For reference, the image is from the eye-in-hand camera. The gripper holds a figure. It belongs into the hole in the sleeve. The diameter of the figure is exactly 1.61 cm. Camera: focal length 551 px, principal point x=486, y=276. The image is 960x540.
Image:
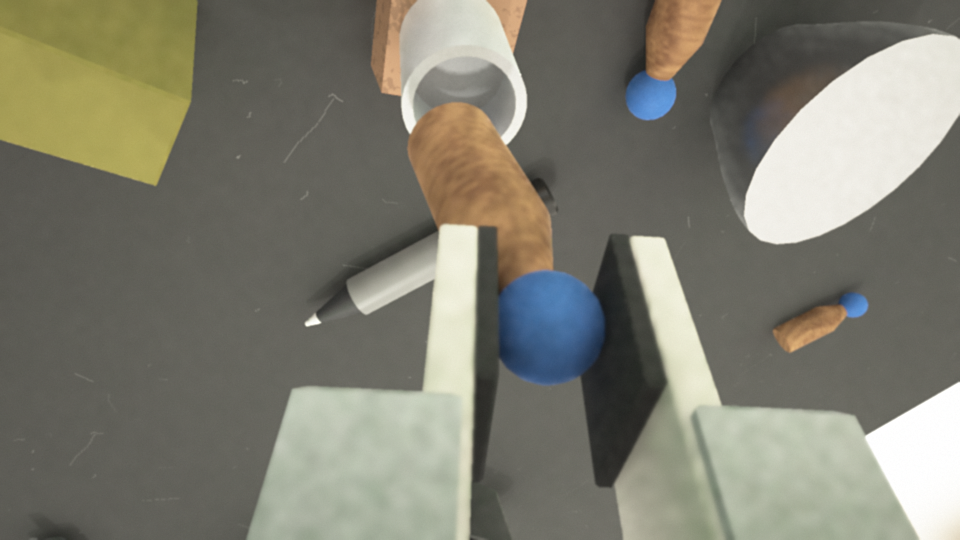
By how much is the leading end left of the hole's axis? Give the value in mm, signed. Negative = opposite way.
4
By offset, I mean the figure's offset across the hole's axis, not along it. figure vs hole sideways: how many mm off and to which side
4 mm, left
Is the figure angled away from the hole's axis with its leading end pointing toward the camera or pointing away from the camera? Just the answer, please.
Toward
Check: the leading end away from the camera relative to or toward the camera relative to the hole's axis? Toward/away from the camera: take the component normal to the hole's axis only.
Away
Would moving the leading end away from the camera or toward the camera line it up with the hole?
Toward
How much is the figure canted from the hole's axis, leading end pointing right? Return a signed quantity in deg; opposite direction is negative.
-11
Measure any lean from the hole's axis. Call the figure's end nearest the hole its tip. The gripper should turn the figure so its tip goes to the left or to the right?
So the tip goes to the right.
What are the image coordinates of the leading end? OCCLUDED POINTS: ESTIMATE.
x=450, y=142
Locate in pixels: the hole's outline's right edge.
x=516, y=98
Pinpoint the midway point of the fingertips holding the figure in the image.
x=540, y=291
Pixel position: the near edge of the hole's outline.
x=456, y=57
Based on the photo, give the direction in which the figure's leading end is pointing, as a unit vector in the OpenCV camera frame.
[-0.31, -0.68, 0.66]
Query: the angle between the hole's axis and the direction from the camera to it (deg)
28
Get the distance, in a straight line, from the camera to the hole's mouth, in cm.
10.9 cm
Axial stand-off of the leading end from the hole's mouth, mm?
8 mm
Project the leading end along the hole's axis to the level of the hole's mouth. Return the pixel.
x=447, y=120
